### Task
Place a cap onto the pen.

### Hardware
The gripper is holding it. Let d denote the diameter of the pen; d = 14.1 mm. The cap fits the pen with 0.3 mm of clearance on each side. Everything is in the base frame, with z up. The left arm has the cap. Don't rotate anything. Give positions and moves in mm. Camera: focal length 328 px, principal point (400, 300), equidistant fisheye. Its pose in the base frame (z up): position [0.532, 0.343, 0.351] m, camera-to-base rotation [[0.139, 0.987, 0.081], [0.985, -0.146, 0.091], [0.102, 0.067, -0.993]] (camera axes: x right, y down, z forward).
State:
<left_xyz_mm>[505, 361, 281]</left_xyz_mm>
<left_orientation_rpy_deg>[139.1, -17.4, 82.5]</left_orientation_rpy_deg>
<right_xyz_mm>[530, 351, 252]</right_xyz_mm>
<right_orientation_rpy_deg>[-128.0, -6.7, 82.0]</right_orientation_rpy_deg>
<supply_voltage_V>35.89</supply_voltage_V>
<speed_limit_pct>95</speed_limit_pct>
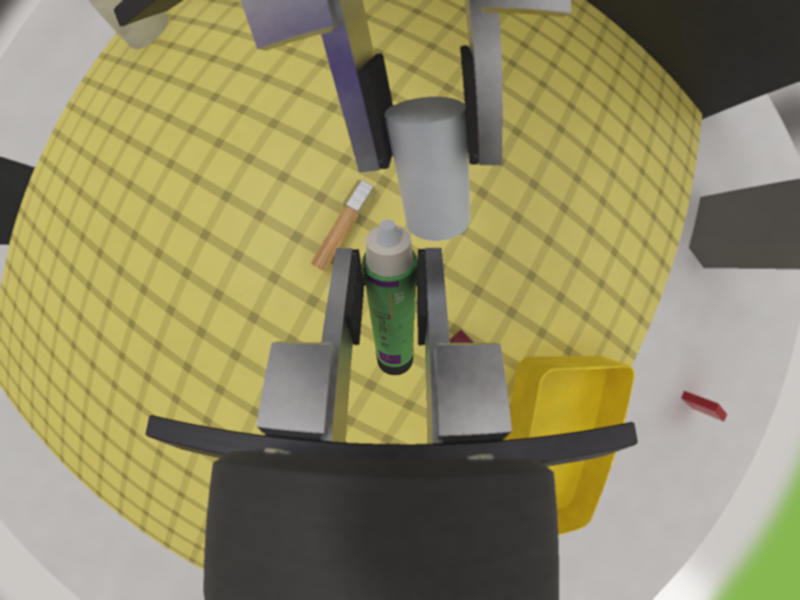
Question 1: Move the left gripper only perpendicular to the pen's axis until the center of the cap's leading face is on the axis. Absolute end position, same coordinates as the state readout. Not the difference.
[502, 348, 278]
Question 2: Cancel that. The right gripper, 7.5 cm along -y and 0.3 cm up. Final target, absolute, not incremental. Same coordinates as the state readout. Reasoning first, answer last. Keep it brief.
Now at [530, 351, 252]
Move by [0, -75, 3]
x: 530 + 0 = 530
y: 351 - 75 = 276
z: 252 + 3 = 255
Answer: [530, 276, 255]
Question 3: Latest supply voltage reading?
35.89 V
